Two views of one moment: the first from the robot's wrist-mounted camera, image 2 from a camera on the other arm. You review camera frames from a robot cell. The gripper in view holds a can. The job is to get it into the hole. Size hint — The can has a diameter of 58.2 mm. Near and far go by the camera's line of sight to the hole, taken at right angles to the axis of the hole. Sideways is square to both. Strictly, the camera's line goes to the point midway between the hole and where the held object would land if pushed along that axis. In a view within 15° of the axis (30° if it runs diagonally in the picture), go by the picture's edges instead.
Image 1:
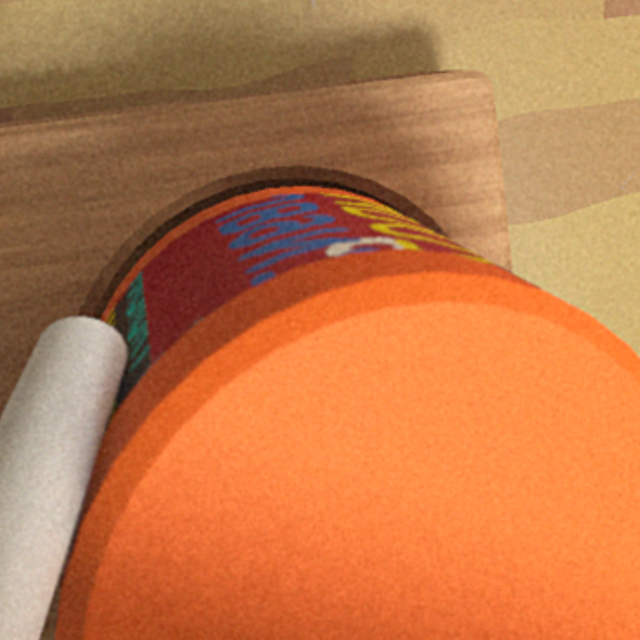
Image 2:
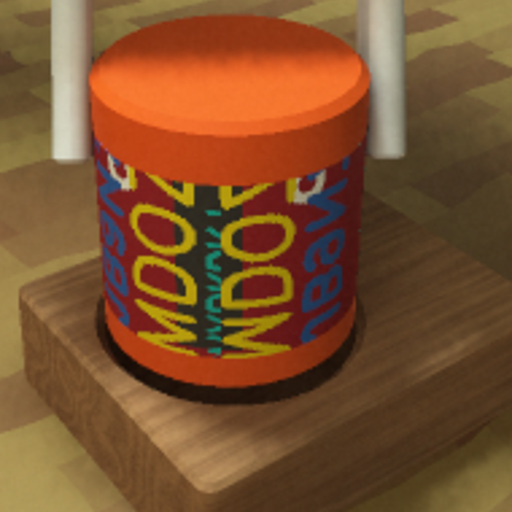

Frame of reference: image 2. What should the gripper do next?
It's lined up and straight, so push it straight in.
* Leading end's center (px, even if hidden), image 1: (293, 382)
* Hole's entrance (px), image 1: (291, 380)
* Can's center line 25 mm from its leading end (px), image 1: (328, 447)
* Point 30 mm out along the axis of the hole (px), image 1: (329, 457)
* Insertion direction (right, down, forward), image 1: [-0.28, -0.05, 0.96]
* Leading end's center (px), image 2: (230, 309)
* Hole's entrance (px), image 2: (231, 312)
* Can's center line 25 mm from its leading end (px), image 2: (230, 219)
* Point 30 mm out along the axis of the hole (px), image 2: (234, 203)
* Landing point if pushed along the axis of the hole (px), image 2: (230, 312)
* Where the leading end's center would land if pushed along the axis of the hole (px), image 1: (292, 380)
